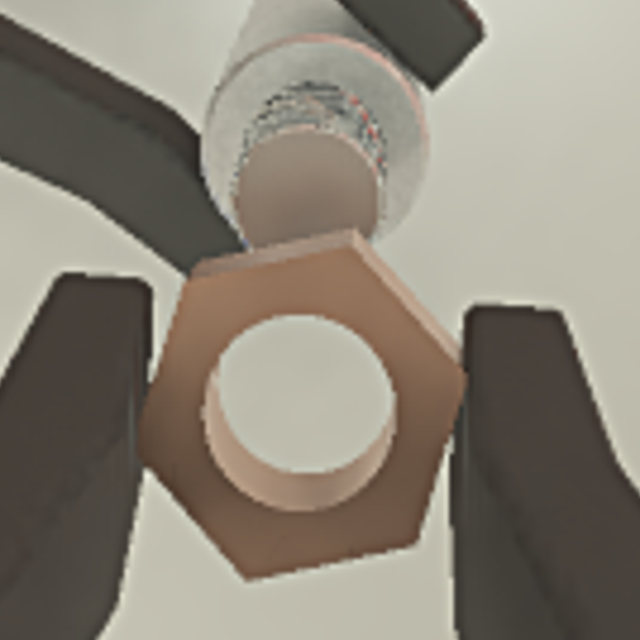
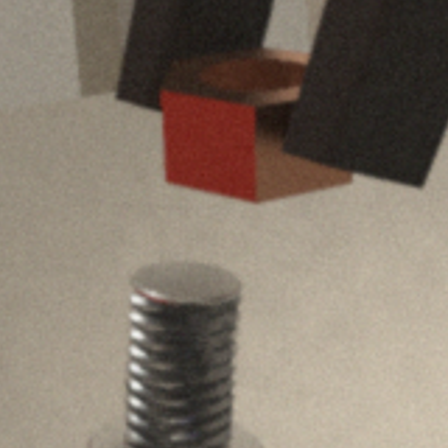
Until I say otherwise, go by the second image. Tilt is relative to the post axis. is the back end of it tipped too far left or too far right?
left
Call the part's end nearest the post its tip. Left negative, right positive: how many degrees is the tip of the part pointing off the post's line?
4.9°
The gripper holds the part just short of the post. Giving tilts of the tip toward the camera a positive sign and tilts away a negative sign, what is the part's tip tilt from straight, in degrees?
-6.2°
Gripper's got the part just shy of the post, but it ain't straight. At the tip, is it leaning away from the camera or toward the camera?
Away
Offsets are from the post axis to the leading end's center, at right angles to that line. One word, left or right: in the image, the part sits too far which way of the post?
right
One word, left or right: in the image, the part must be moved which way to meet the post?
left
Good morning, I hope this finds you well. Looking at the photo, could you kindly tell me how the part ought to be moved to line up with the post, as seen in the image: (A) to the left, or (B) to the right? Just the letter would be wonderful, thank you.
A
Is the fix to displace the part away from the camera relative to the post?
No
